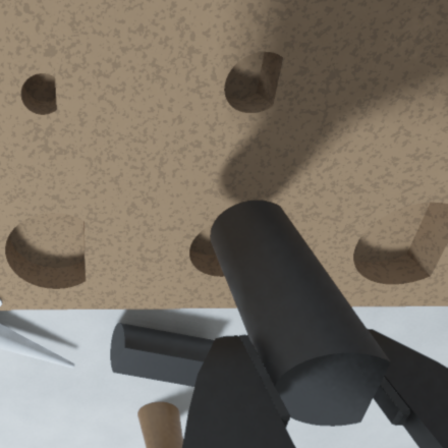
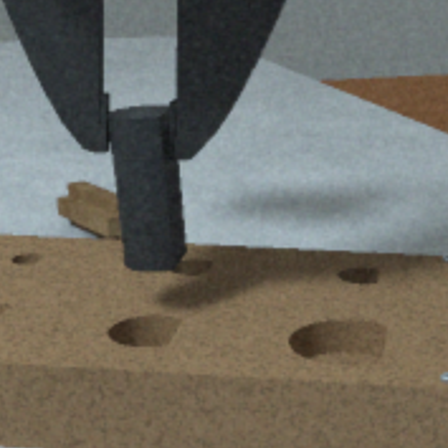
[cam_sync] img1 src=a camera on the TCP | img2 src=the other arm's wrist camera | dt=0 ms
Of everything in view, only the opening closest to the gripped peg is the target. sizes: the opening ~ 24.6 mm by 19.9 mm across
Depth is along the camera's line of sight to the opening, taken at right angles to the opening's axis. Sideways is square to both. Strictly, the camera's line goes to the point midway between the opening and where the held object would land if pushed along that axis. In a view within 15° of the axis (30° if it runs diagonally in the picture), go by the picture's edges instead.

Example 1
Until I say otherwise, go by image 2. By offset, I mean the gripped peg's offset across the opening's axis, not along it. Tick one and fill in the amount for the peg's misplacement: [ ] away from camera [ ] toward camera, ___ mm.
Away from camera, 19.3 mm
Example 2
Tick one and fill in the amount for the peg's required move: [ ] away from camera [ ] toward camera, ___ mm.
Toward camera, 19.3 mm
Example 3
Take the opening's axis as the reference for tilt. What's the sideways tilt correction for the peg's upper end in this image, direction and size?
Right, 3.1°
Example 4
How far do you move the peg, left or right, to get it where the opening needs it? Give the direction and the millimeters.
3.9 mm left
